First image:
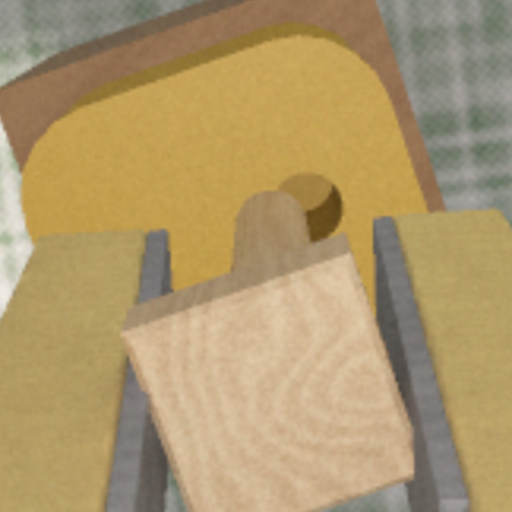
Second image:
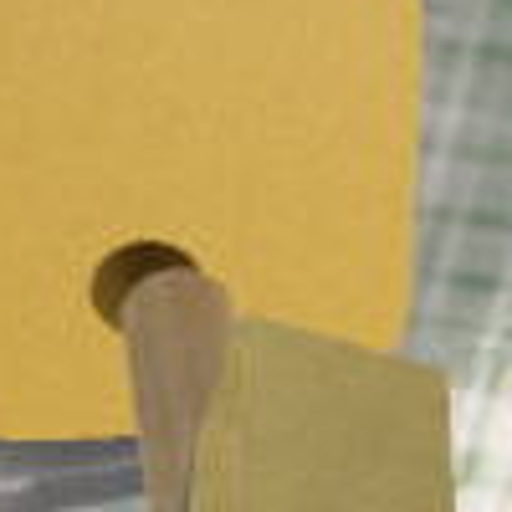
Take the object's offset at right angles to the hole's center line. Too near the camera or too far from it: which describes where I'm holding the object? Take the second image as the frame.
Too near the camera.

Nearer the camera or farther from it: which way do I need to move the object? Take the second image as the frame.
Farther from it.

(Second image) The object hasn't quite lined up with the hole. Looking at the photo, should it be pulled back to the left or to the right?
It should be pulled back to the left.

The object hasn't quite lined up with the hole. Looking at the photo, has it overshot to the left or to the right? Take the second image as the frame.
It has overshot to the right.

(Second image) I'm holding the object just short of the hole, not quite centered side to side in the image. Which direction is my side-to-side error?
Rightward.
